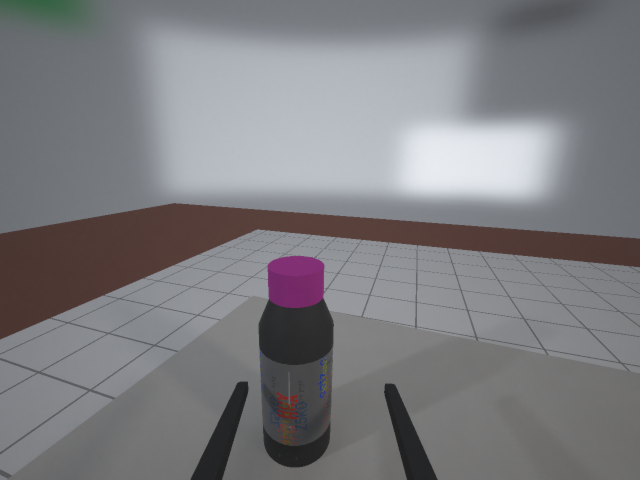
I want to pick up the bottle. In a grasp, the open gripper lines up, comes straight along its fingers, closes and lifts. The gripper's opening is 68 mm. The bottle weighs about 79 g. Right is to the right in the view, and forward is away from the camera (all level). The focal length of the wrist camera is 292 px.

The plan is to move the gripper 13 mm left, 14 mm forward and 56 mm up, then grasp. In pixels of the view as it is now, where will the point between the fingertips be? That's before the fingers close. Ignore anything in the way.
(291, 271)

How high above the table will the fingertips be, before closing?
104 mm

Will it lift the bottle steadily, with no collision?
Yes.

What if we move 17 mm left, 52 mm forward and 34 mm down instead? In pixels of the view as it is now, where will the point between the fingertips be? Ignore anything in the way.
(292, 371)

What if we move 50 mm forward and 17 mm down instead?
(316, 352)
